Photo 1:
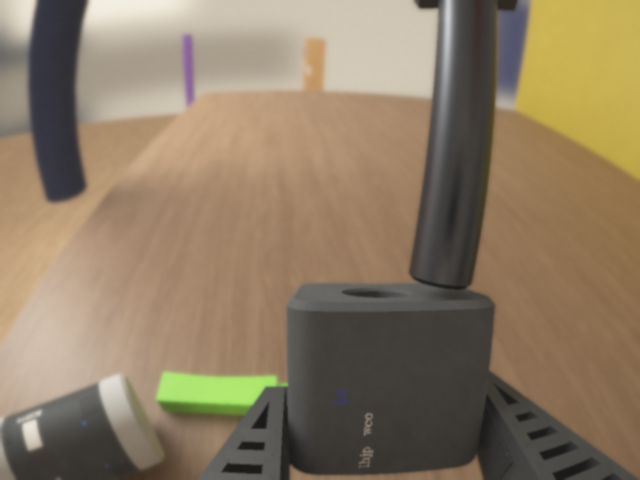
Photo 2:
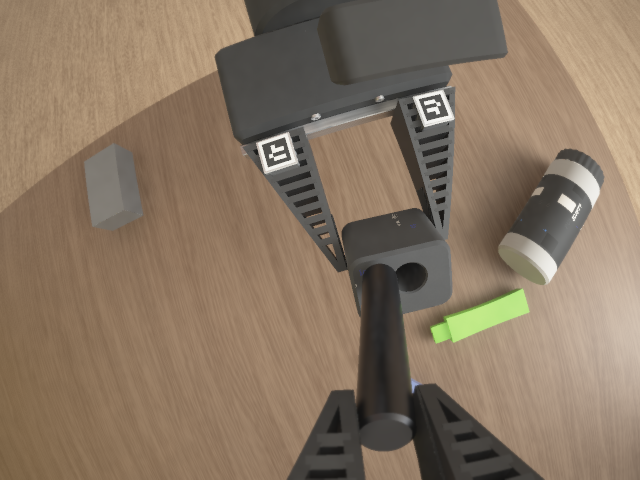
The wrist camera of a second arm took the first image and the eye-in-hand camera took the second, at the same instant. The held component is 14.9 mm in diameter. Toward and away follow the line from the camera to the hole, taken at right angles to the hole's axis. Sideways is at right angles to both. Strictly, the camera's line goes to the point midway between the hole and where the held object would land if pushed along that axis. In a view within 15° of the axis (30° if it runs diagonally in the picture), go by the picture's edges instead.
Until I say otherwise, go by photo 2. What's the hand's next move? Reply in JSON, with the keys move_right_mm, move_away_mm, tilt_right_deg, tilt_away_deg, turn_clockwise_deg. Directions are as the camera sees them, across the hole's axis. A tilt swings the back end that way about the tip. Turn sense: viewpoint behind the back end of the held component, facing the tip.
{"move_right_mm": 12.3, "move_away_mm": 8.1, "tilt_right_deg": 6, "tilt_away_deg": 8, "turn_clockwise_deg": 0}
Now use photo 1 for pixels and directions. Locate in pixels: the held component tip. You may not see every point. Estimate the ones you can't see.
(439, 282)
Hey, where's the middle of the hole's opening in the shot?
(376, 292)
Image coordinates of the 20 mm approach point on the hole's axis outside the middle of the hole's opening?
(377, 207)
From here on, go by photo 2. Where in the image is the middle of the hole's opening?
(409, 278)
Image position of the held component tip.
(379, 278)
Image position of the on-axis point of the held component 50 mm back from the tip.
(383, 351)
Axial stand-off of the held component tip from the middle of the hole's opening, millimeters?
2.9 mm
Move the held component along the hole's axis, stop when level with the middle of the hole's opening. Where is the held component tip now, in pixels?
(378, 274)
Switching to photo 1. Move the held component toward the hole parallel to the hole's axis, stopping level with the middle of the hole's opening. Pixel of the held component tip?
(438, 295)
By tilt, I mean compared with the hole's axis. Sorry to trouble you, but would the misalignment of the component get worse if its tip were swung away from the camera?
Yes
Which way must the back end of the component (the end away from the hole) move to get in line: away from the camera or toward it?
Away from the camera
